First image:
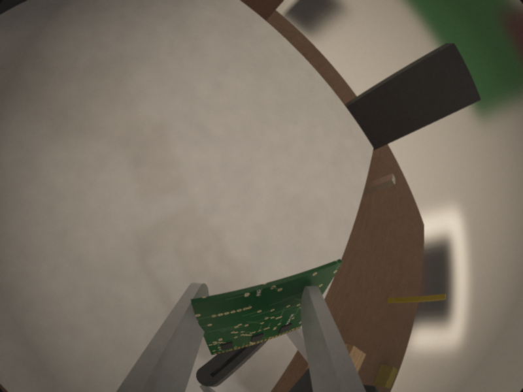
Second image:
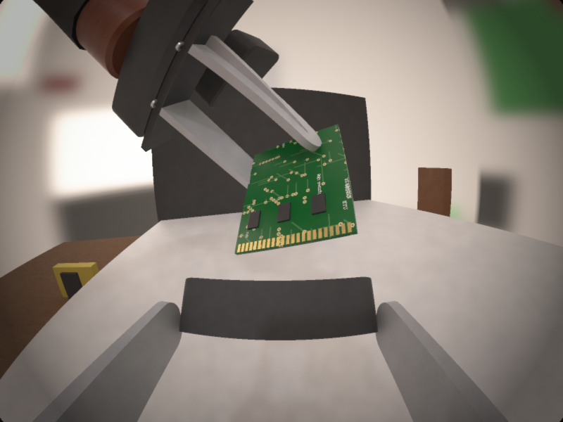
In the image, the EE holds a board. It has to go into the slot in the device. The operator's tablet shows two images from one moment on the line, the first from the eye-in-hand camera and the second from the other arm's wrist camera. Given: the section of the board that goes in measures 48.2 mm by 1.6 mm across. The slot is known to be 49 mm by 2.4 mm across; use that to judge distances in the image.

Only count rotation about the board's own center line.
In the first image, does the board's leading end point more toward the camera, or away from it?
away

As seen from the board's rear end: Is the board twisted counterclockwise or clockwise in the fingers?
counterclockwise
